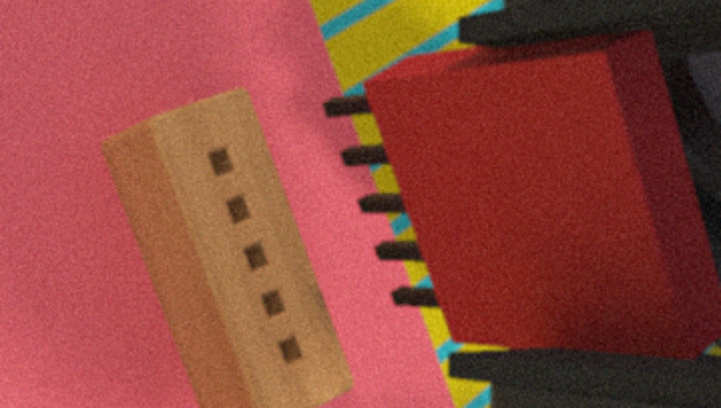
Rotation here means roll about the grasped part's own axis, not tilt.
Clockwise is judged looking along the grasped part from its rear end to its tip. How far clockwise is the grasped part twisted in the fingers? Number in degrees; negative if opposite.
-27.1
